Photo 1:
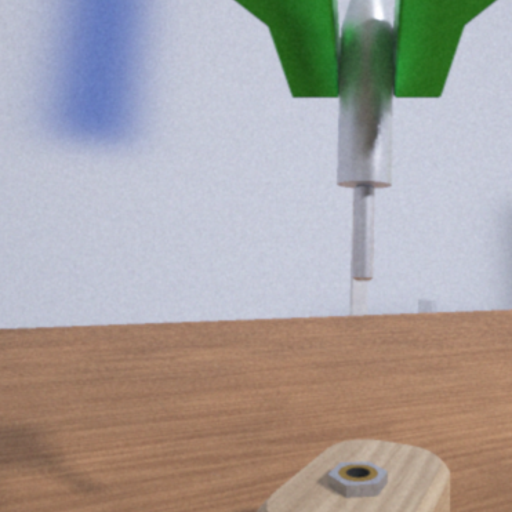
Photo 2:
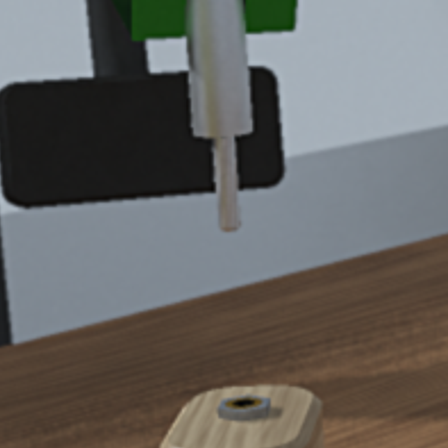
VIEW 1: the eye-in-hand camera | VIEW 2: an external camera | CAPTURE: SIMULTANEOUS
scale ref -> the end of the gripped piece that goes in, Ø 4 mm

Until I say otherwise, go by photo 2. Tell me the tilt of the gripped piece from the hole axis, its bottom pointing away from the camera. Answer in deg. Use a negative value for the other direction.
0
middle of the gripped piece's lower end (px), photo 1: [362, 280]
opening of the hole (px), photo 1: [358, 472]
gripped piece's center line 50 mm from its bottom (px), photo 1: [367, 28]
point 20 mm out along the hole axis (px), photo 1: [360, 354]
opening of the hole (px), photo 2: [243, 403]
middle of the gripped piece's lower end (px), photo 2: [230, 229]
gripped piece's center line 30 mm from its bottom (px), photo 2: [218, 65]
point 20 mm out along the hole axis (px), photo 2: [236, 299]
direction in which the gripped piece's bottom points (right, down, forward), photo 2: [0.05, 0.97, 0.24]
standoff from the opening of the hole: 33.2 mm
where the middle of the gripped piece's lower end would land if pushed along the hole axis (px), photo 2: [243, 403]
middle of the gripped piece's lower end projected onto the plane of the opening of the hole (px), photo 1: [358, 472]
